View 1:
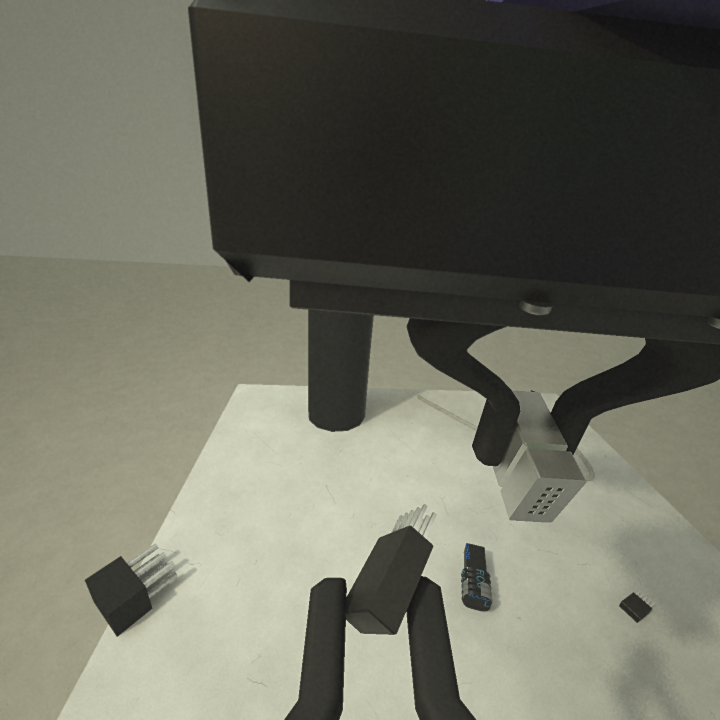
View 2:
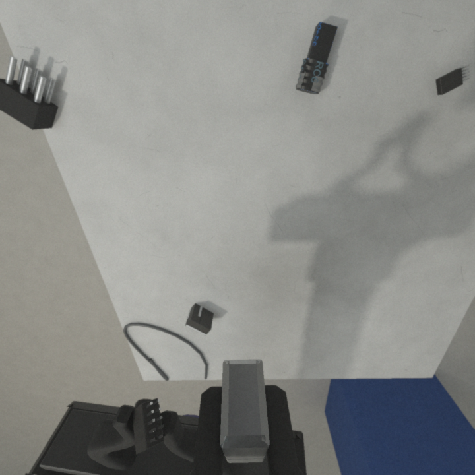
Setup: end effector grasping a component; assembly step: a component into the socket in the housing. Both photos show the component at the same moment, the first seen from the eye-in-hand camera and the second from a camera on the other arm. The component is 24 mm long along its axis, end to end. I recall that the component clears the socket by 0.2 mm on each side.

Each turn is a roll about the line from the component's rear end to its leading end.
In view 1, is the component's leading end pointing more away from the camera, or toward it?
away
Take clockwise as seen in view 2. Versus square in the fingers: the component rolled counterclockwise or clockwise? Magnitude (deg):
counterclockwise, 31 deg
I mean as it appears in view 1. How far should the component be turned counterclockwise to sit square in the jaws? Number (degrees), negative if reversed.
31
